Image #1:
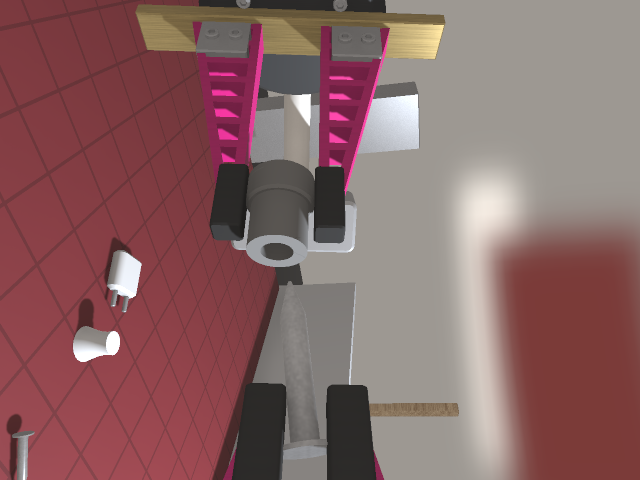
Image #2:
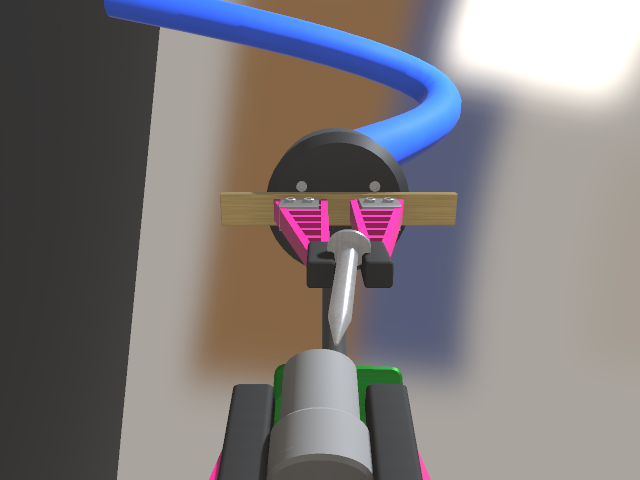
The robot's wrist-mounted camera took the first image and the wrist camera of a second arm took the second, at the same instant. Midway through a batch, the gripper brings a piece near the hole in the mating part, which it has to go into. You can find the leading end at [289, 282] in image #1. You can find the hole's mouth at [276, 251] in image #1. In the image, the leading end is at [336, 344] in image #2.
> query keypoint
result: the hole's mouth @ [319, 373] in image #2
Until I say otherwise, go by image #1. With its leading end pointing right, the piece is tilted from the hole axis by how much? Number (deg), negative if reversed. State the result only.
-7.4
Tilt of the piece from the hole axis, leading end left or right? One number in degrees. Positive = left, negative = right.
7.4
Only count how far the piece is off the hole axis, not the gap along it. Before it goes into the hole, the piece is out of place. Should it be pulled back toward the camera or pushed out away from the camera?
Pushed out
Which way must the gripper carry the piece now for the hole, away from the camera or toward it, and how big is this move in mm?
Away from the camera, 2 mm.
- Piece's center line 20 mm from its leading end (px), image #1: [297, 361]
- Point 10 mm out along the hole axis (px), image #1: [274, 286]
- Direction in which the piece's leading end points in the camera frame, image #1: [-0.12, -0.83, 0.55]
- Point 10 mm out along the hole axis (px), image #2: [319, 337]
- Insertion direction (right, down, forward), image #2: [0.00, 0.59, -0.80]
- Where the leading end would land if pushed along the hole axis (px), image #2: [337, 379]
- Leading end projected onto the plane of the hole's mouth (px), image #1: [291, 247]
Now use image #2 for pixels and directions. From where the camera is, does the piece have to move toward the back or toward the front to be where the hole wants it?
front
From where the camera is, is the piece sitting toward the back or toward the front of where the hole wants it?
back
